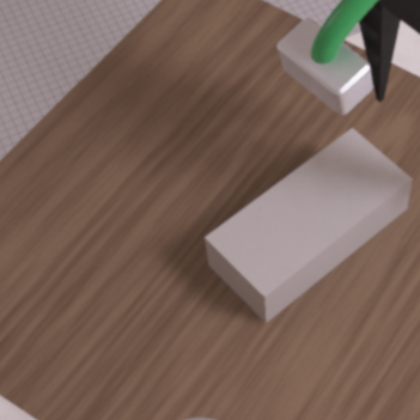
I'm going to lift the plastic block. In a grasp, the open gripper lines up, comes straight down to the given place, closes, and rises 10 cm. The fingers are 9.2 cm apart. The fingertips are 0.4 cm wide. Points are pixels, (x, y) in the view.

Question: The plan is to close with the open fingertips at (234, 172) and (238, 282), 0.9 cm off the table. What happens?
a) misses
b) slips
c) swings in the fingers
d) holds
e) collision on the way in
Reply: e
